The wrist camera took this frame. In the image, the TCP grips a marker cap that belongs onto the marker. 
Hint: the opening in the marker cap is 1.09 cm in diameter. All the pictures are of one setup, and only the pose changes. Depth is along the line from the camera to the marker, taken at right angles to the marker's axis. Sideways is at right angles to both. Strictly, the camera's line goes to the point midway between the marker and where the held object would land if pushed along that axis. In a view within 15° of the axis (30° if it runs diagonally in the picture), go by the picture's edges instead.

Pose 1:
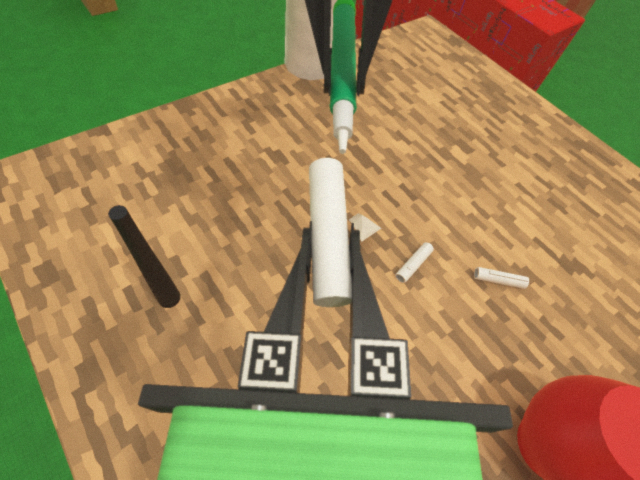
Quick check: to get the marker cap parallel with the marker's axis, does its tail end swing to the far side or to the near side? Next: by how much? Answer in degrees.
near side, 7°
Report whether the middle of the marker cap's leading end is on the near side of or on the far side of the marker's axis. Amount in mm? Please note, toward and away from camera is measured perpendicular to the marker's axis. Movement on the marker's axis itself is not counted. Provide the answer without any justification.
near side, 3 mm
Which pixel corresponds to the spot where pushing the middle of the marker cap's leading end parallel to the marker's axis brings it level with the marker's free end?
(326, 146)
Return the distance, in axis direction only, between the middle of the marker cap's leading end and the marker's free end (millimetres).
12 mm

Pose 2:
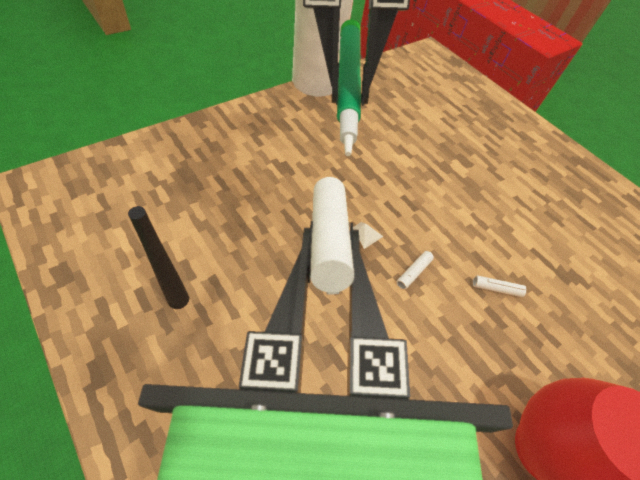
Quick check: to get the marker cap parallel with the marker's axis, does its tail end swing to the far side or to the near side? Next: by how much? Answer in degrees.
far side, 19°
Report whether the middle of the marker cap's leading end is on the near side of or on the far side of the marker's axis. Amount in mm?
near side, 2 mm
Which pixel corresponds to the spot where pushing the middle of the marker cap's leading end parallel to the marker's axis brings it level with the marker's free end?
(331, 150)
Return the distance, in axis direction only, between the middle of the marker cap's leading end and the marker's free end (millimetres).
25 mm

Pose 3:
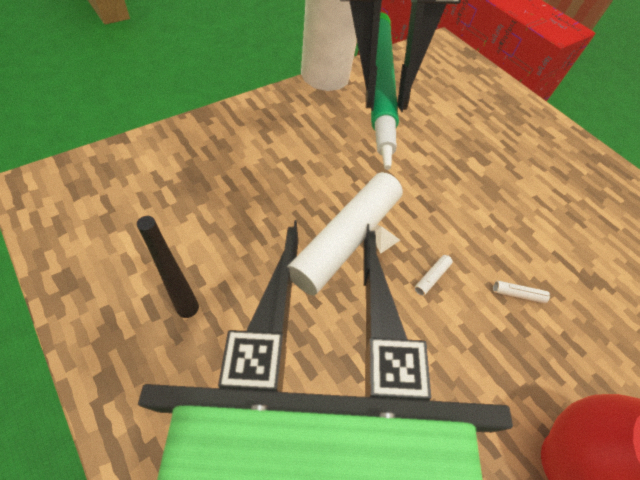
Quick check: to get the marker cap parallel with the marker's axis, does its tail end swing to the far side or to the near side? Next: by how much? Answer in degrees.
far side, 9°
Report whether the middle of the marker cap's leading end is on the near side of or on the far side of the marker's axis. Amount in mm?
0 mm
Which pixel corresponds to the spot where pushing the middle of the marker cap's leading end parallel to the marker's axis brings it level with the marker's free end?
(386, 167)
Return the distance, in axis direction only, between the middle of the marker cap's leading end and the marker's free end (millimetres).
11 mm

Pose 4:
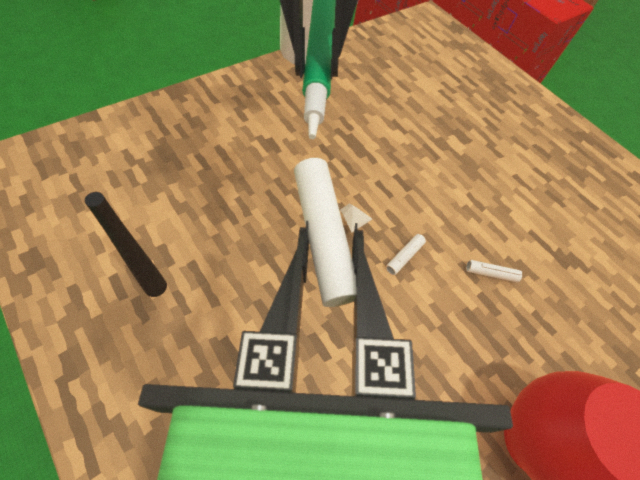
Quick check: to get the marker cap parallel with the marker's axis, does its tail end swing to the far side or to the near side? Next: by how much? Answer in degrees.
near side, 6°
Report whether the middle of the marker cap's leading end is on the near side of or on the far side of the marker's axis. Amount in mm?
far side, 5 mm
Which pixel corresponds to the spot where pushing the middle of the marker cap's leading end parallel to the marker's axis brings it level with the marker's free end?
(312, 145)
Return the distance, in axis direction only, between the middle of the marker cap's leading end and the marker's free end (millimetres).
12 mm

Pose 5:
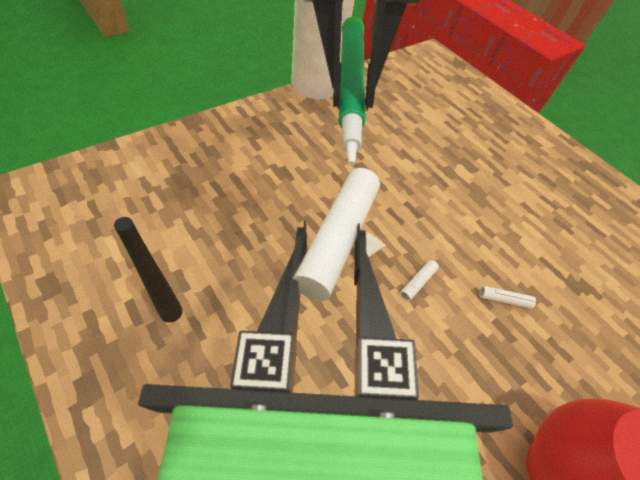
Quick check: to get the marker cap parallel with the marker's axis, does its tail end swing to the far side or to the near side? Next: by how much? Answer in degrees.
far side, 4°
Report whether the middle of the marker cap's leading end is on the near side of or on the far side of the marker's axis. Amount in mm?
far side, 1 mm
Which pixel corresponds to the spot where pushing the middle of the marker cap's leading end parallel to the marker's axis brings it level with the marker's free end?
(363, 165)
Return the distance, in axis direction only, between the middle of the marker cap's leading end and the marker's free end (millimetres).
9 mm

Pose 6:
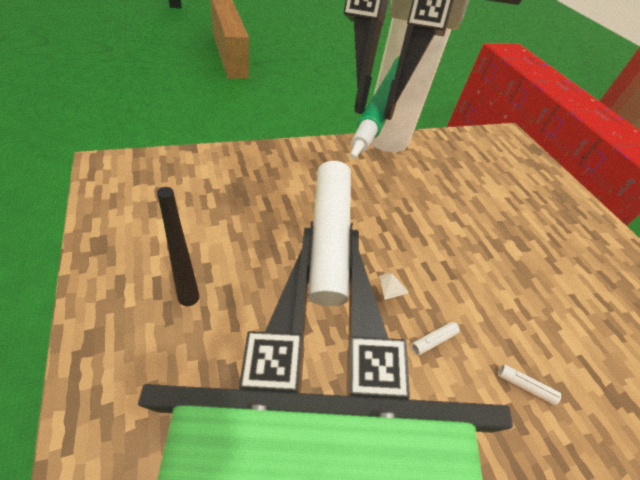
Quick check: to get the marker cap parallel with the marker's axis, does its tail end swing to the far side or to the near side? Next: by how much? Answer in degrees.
near side, 7°
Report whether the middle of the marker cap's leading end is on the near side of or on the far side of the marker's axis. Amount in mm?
near side, 5 mm
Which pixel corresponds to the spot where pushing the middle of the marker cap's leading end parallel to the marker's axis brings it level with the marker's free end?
(350, 144)
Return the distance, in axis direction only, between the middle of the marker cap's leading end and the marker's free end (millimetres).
23 mm

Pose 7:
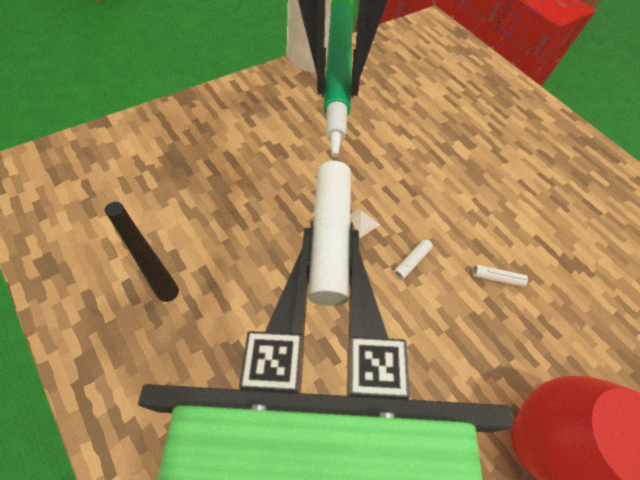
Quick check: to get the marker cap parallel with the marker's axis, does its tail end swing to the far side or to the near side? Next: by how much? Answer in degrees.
0°
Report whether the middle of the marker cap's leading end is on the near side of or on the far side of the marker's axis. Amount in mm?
0 mm
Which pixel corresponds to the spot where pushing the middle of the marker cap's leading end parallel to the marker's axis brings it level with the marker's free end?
(334, 154)
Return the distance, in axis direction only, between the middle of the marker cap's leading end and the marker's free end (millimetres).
10 mm

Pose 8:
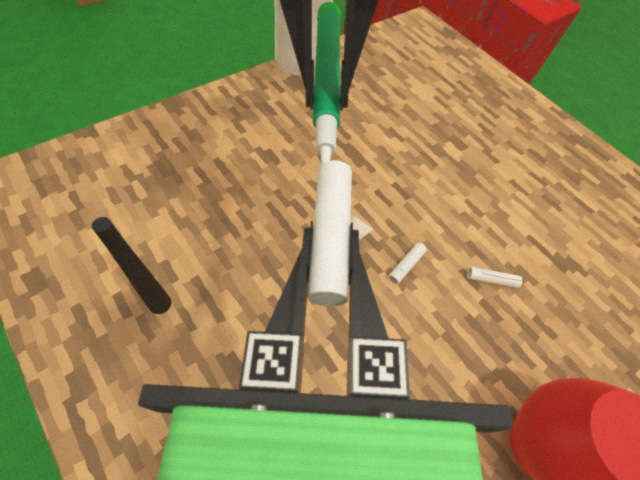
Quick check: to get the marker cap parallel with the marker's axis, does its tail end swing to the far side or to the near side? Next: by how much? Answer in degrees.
near side, 1°
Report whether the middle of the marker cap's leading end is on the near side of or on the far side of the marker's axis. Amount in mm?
near side, 1 mm
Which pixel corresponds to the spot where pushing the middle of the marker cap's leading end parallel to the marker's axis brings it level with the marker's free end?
(335, 168)
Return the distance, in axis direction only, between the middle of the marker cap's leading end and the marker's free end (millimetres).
2 mm
